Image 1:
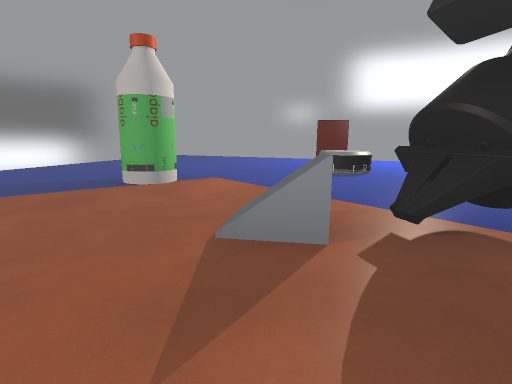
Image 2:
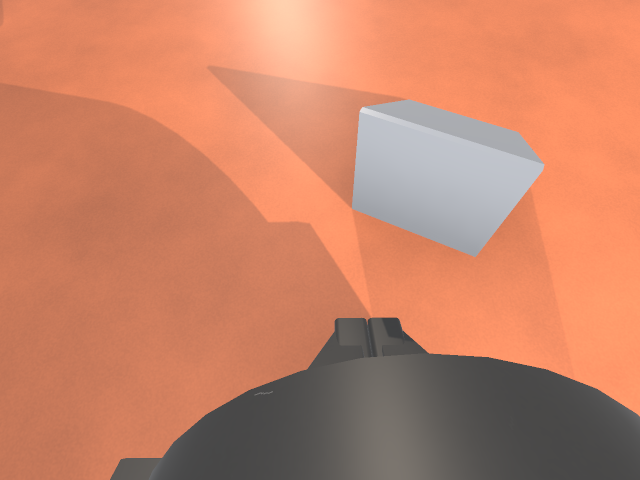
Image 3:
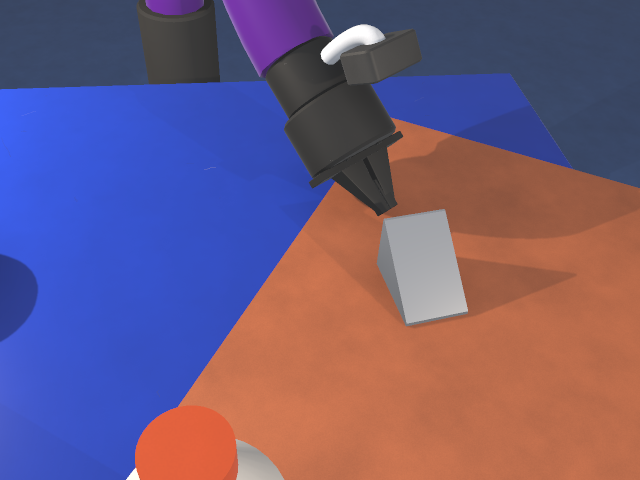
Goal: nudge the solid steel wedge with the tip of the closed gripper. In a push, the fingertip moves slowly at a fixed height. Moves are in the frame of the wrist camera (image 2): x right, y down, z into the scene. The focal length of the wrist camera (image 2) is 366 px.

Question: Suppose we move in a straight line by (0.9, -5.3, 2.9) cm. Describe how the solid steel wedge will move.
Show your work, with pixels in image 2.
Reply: The push goes from (366, 329) to (381, 163).
In image 2, it goes mostly up.
The center of mass is at (440, 160). Projected to the push's height, it's at (437, 167).
The push's line passes left of the center of mass.
Pushing up, left of the center of mass, turns it clockwise.
Answer: It slides, and turns clockwise by about 25° (seen from above).
